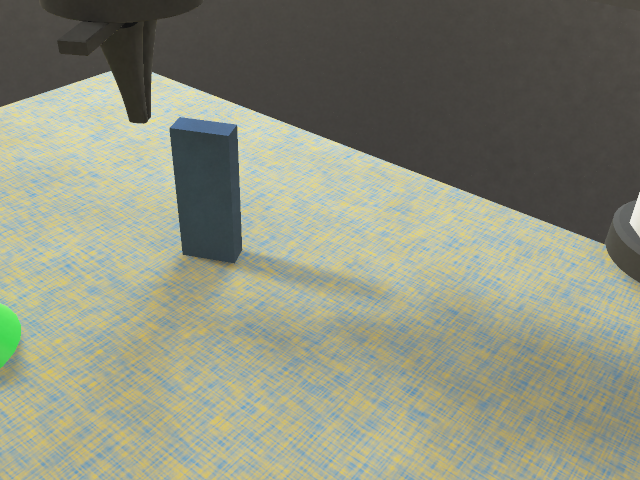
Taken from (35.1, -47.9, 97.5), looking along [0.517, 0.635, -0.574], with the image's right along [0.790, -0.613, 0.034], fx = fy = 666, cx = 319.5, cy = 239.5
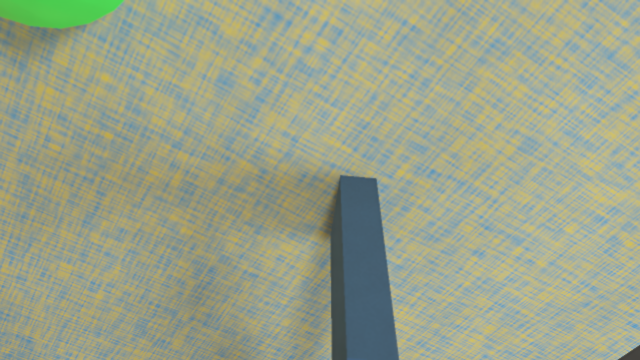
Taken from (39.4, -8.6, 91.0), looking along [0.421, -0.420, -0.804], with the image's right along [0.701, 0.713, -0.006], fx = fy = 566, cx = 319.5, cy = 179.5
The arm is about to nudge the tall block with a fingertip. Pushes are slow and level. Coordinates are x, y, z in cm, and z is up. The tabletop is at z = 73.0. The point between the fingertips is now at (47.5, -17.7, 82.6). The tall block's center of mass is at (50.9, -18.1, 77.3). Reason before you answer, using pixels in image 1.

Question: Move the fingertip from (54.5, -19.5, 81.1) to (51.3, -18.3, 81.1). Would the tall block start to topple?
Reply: Center of mass: (208, 193)
Path: (272, 126) to (213, 132)
The push is 8.1 cm up, and the edge of the base is 1.7 cm past the center of mass.
Tipping takes table friction over about 0.2, and most tables have more.
Answer: Yes
